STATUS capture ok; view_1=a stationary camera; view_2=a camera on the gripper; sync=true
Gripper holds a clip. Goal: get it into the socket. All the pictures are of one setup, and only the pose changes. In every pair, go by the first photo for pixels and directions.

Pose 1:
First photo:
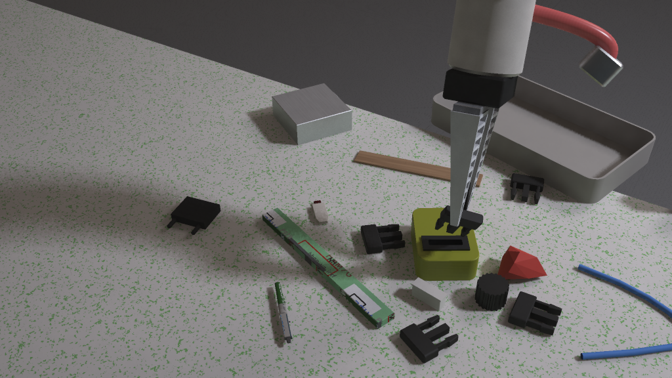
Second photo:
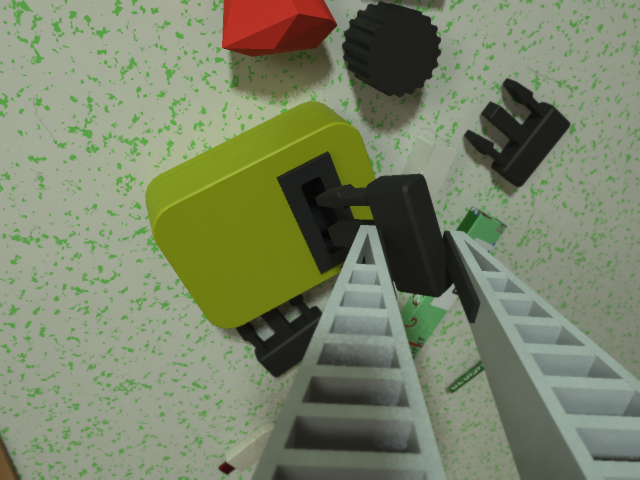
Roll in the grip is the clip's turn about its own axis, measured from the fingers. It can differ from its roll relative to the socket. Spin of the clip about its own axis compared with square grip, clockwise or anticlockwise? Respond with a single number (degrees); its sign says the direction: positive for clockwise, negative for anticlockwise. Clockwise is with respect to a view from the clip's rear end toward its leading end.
-30
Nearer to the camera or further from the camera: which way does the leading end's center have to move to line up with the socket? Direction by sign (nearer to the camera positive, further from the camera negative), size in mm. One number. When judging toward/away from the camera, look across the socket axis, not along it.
1.4
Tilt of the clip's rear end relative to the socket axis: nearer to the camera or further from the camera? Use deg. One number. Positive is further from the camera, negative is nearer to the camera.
-26
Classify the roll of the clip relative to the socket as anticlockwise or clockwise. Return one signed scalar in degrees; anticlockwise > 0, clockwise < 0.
-9
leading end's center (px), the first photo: [449, 229]
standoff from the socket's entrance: 15.7 mm

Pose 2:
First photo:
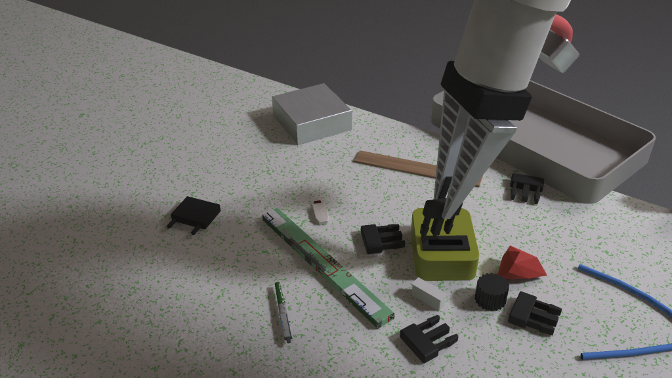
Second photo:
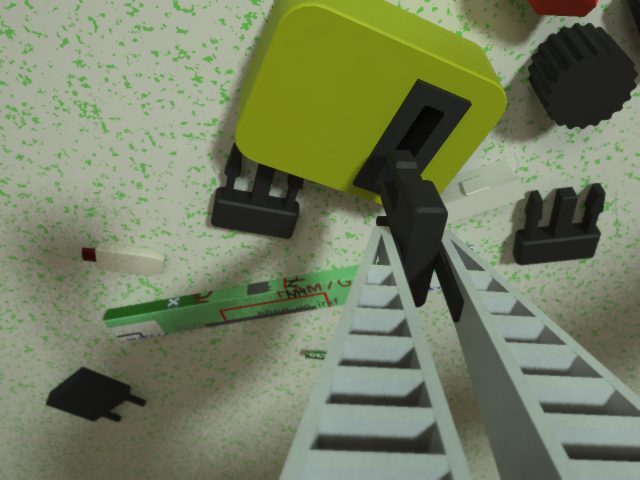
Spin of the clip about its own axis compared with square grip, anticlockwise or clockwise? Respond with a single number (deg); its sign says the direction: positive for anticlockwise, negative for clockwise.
0
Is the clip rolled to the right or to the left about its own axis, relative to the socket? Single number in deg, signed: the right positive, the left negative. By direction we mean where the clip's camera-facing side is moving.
20
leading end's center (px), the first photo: [434, 233]
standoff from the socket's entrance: 10.4 mm

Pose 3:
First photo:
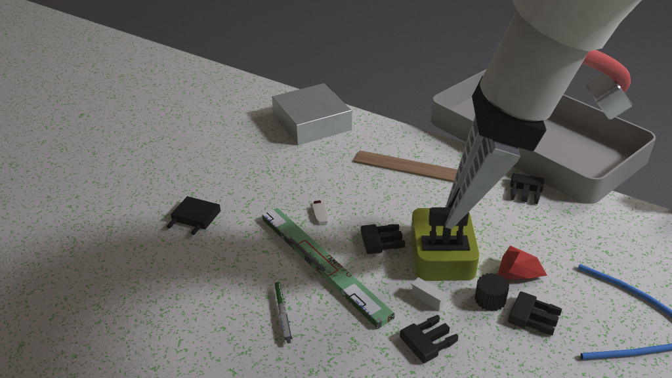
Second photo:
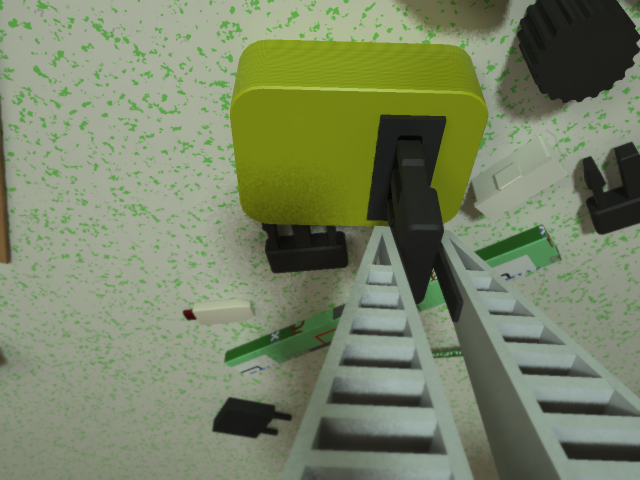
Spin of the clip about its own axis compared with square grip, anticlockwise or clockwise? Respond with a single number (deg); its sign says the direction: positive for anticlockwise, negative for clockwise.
3
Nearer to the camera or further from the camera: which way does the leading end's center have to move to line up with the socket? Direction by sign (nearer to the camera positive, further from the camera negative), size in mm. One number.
0.2
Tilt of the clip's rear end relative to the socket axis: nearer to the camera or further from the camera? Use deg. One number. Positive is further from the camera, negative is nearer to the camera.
0
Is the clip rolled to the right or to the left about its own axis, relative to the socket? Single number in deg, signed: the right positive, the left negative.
0
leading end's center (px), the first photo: [445, 242]
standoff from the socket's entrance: 0.2 mm

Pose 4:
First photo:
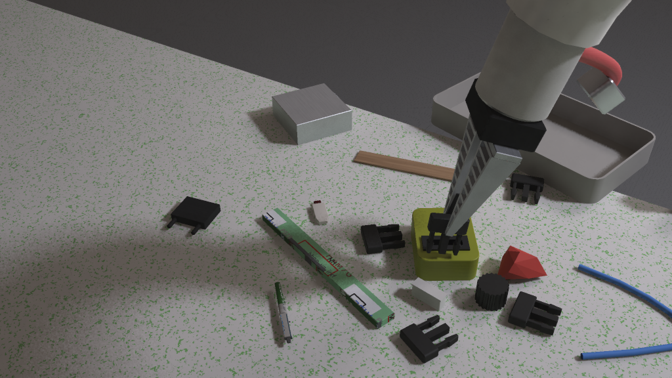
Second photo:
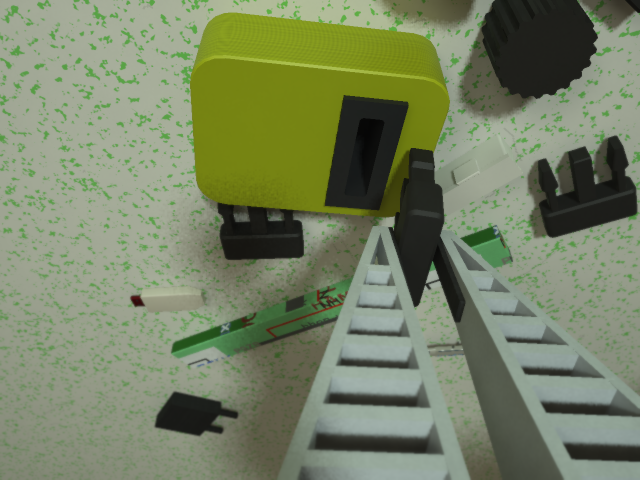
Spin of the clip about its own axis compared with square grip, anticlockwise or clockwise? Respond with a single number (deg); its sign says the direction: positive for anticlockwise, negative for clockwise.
-1
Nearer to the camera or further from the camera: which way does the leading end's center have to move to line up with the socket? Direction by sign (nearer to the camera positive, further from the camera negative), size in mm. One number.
-19.3
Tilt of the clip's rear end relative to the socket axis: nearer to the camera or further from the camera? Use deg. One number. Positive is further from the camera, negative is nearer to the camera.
10
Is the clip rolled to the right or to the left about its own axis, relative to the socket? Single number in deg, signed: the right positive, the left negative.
2
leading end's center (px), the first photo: [441, 252]
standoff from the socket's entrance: 3.8 mm

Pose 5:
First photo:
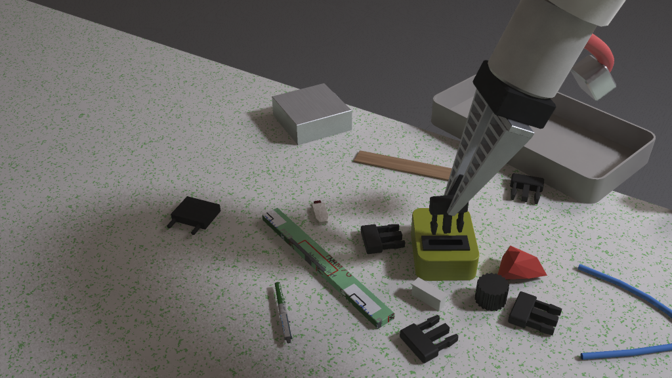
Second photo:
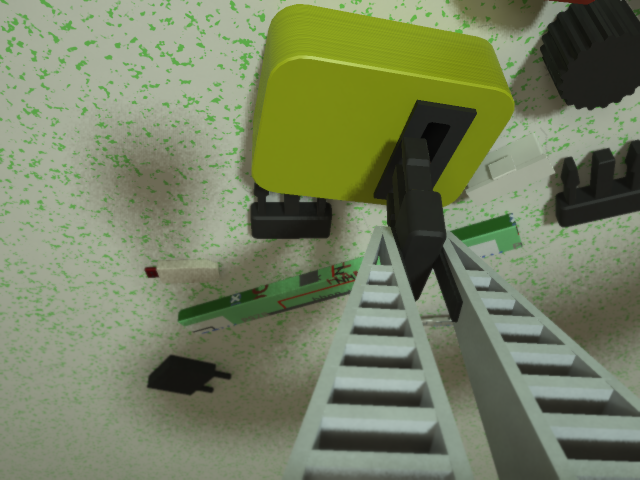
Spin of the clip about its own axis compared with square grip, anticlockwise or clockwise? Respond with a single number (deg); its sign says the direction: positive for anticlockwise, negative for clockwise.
0
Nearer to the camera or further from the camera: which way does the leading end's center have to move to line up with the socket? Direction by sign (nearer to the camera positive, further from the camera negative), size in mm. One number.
7.6
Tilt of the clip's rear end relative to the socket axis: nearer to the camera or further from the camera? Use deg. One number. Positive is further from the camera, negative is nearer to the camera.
4
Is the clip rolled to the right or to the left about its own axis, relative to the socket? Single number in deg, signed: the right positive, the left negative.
8
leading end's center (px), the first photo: [446, 231]
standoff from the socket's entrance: 7.6 mm

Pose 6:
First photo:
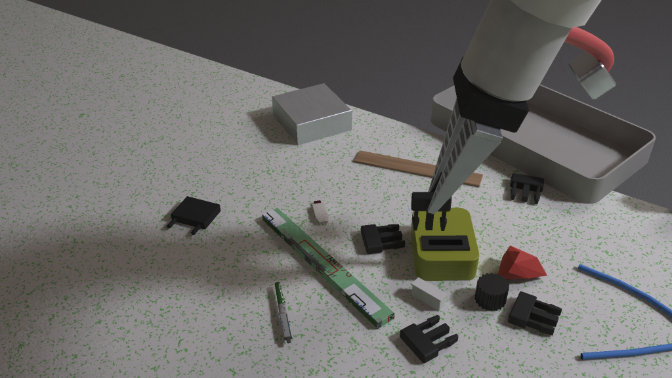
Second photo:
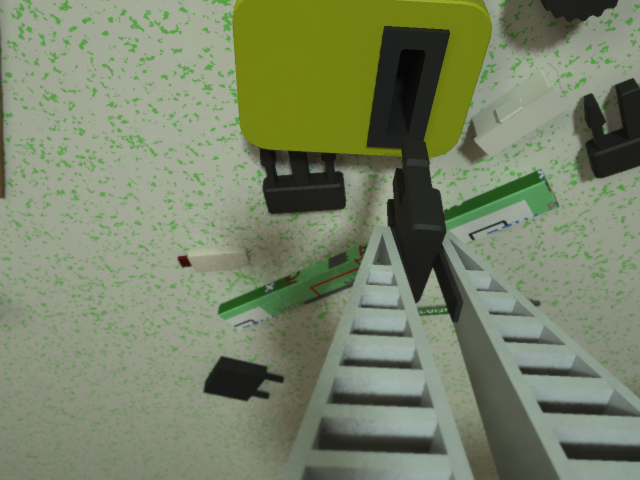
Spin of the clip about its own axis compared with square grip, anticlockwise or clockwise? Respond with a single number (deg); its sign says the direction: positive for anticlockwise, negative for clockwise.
0
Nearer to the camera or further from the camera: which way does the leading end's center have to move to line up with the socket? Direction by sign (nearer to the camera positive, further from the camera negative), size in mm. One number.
-4.8
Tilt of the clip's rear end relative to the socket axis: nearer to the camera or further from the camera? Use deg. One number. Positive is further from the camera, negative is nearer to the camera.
1
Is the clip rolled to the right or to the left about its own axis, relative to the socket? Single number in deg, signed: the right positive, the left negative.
-2
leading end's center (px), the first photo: [428, 228]
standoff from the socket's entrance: 19.9 mm
